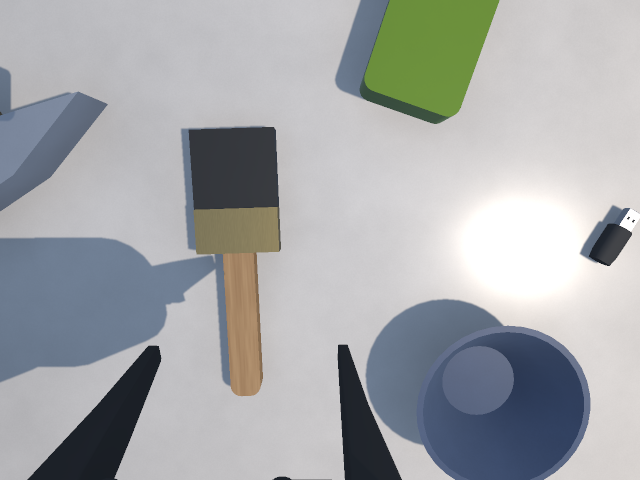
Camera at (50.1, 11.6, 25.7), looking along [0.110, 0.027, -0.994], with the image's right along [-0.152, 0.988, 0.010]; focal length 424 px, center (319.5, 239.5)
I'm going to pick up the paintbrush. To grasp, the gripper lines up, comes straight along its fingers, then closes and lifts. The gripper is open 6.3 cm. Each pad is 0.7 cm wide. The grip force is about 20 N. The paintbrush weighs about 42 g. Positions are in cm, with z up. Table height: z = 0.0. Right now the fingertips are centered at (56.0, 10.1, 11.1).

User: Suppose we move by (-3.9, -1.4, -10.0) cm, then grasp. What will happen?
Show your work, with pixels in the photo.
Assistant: Open fingertips: (205, 218) and (314, 218)
Their height above the table: 1.1 cm
Way in: a finger hits the paintbrush at (201, 225).
Answer: A finger hits the paintbrush on the way in.
